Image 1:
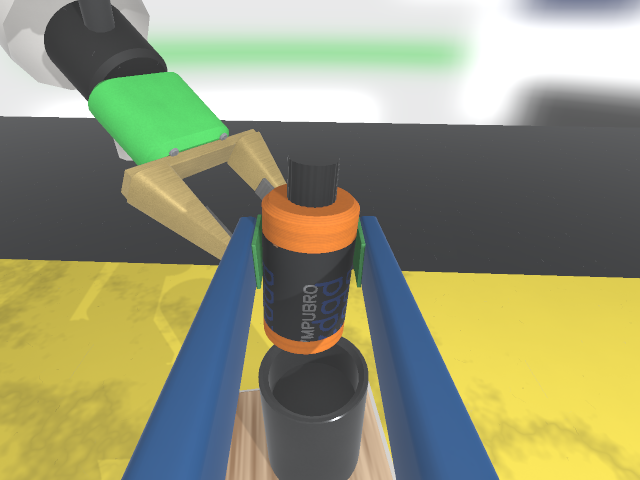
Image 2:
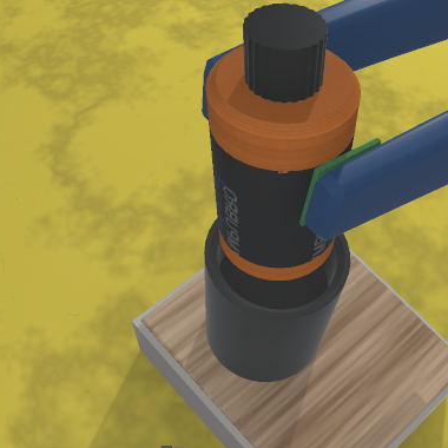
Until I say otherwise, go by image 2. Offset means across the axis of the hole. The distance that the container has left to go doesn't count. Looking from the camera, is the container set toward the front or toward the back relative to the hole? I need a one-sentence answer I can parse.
It is set toward the front.

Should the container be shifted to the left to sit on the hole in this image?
No

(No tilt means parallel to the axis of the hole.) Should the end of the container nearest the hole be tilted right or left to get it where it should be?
left
